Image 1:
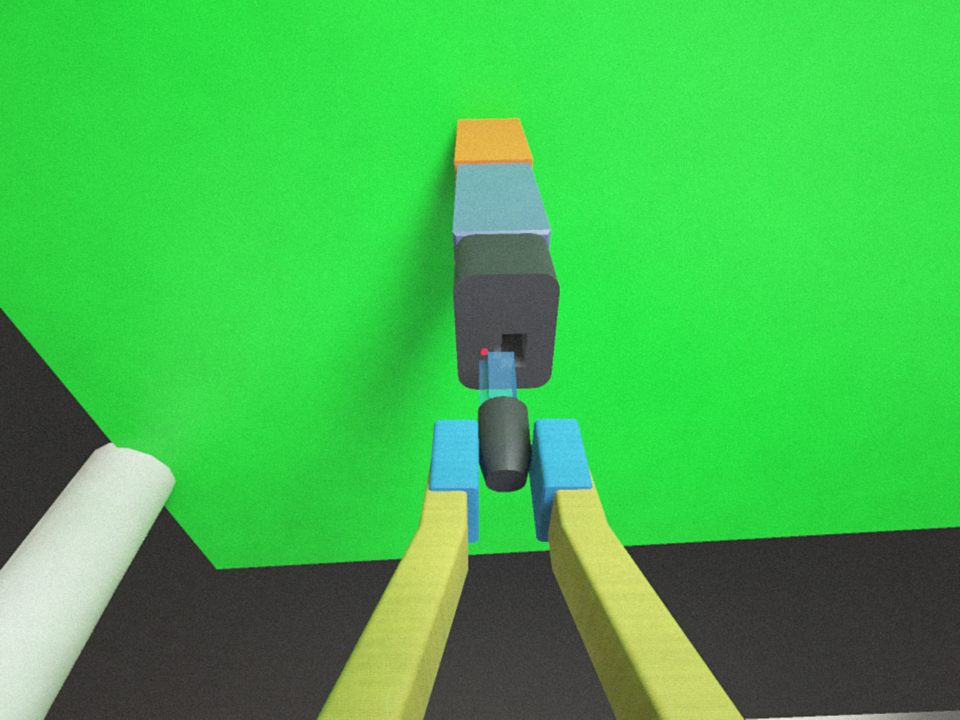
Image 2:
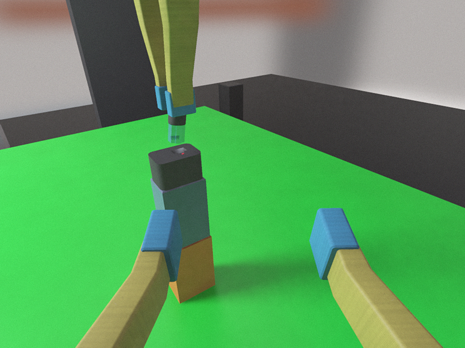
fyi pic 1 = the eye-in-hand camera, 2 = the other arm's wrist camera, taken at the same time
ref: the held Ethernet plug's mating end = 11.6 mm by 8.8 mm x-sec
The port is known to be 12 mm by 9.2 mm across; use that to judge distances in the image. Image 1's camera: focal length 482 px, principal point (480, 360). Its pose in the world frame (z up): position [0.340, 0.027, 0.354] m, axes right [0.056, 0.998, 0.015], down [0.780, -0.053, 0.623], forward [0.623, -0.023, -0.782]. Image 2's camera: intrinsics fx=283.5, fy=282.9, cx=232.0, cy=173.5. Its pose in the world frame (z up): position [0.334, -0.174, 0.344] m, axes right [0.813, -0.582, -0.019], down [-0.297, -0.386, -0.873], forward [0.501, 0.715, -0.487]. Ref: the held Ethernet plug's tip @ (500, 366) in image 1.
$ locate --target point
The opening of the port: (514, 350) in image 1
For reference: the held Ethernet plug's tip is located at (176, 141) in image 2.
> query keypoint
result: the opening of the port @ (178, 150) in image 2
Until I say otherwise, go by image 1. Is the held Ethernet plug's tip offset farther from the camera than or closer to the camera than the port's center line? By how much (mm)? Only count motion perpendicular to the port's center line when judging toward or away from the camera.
3.4 mm closer
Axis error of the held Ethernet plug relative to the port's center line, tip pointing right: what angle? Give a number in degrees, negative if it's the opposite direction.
1
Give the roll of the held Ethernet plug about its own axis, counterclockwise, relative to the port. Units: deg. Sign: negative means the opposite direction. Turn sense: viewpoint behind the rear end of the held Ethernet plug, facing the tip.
-1
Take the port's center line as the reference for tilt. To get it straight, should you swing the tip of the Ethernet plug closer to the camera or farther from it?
farther
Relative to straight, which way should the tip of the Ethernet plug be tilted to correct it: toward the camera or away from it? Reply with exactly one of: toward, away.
away
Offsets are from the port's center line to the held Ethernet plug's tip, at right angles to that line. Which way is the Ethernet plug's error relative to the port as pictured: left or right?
Left
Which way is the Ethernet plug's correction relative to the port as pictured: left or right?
Right
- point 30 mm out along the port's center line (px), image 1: (522, 427)
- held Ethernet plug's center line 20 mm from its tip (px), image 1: (503, 429)
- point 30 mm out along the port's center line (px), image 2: (174, 116)
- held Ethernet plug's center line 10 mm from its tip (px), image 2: (176, 129)
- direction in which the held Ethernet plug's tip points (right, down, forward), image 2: [-0.12, 0.91, 0.41]
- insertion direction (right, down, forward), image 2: [0.02, 0.87, 0.49]
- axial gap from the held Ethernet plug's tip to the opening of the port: 10.5 mm
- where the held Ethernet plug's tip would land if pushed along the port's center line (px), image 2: (177, 153)
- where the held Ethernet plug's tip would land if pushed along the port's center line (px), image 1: (498, 342)
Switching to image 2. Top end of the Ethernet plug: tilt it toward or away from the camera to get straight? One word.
toward
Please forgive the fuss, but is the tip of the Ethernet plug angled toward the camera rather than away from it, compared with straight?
Yes
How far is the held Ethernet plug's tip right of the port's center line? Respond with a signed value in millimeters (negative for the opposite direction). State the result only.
-1.2
